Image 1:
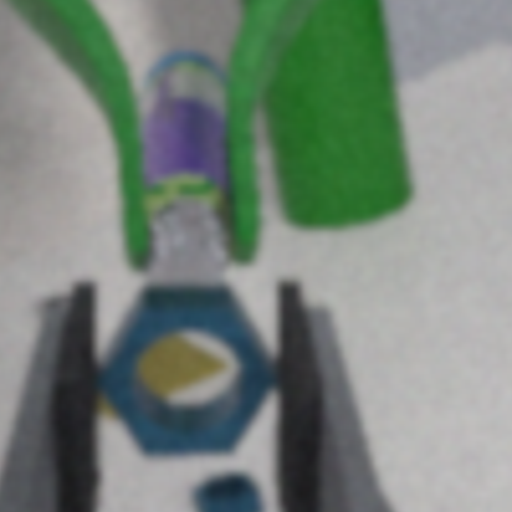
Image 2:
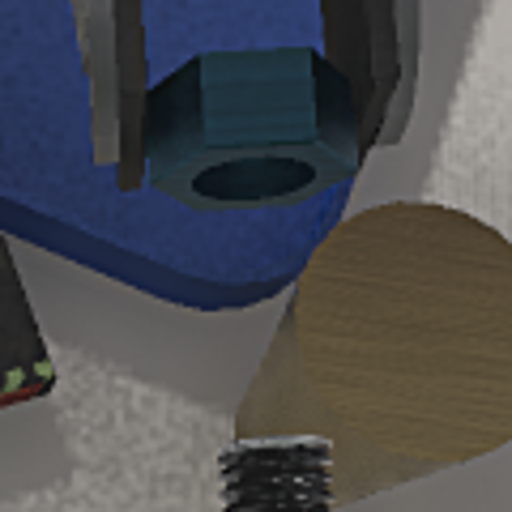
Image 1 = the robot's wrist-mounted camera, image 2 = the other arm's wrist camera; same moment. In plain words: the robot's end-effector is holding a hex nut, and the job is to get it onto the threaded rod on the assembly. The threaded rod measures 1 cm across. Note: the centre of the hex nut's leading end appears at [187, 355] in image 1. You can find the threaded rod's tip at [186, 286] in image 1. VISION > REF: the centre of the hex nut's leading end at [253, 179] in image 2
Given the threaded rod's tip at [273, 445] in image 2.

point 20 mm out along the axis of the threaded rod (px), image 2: [256, 220]
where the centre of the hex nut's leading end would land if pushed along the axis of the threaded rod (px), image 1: [186, 286]
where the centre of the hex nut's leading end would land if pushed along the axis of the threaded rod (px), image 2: [273, 445]
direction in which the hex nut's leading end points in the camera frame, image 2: [0.05, 0.98, -0.17]
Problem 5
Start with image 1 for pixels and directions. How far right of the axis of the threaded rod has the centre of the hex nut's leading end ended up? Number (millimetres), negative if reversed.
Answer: 0
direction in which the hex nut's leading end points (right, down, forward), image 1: [0.01, -0.32, 0.95]
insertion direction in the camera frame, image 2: [0.05, 0.98, -0.17]
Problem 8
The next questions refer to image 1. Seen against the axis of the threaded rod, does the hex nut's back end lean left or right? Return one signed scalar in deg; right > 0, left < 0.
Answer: 0
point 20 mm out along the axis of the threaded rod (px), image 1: [186, 343]
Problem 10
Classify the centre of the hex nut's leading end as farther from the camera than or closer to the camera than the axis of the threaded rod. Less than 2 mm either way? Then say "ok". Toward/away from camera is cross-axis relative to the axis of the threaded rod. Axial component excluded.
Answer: ok
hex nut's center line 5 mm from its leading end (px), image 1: [187, 371]
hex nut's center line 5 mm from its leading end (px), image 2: [249, 125]
